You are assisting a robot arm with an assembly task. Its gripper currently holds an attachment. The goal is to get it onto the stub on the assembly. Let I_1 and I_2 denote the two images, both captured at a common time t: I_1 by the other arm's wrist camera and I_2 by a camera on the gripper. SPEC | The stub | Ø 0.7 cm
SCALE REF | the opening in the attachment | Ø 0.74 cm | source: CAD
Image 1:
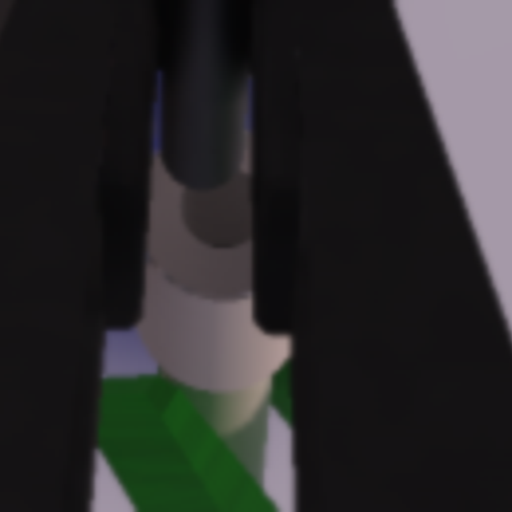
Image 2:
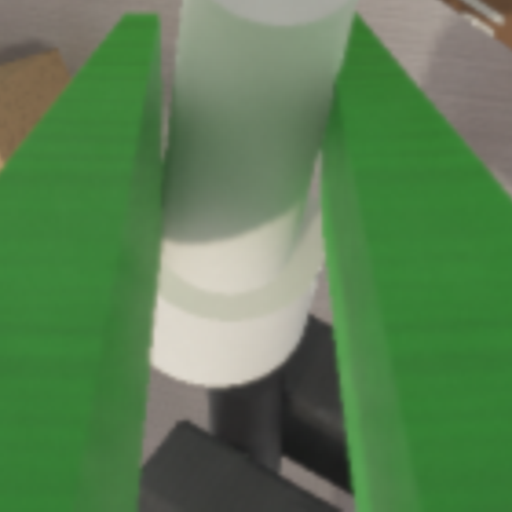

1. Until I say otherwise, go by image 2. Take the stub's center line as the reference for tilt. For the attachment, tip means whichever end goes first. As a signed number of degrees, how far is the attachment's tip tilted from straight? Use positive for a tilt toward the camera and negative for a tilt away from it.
-3°
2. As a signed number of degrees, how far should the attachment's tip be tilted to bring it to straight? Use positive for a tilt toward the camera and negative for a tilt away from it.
+3°
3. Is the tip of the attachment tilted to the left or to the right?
The tip is tilted to the left.
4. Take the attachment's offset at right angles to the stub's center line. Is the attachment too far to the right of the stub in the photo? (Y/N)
N
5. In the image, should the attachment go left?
No
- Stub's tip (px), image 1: [202, 146]
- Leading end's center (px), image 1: [222, 205]
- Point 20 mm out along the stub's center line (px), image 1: [199, 273]
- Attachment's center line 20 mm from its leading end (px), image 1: [216, 346]
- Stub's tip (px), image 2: [244, 364]
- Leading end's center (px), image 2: [212, 304]
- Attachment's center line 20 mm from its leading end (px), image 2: [234, 186]
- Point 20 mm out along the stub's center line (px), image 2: [243, 251]
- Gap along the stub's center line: 12 mm
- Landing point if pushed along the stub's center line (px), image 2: [215, 370]
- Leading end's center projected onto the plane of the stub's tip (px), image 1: [225, 124]
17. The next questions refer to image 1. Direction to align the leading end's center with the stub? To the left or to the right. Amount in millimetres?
Left, 2 mm
